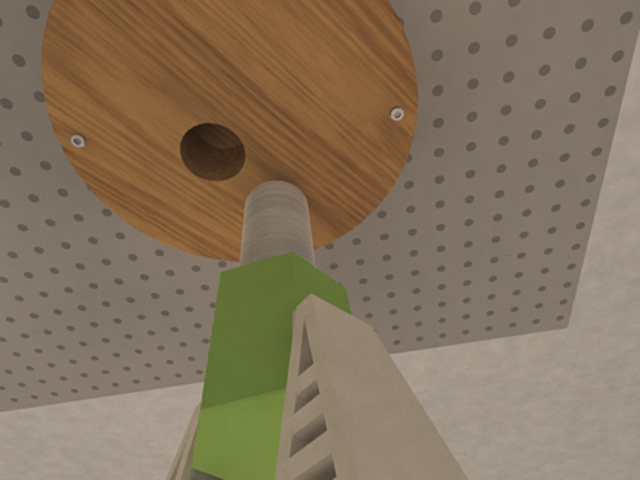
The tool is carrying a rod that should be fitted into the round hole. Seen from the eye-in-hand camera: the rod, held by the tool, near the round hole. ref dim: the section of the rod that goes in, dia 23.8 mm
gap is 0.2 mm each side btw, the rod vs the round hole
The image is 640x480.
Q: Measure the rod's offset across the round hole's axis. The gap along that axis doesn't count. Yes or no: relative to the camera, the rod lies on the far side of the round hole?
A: Yes
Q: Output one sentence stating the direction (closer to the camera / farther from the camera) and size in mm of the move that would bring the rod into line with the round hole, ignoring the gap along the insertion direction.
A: Move it 11.4 mm closer to the camera.
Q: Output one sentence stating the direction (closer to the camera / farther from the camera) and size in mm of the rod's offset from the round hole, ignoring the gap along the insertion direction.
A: The rod is 11.4 mm farther from the camera.
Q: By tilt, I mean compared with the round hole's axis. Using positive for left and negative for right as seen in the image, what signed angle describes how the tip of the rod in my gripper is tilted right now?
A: 2°
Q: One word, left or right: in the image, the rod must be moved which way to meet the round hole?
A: left
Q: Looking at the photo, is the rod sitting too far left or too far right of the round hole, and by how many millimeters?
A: Too far right, 26.6 mm
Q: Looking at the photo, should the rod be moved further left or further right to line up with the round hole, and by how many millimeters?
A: Further left, 26.6 mm
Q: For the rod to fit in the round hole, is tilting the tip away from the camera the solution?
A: No
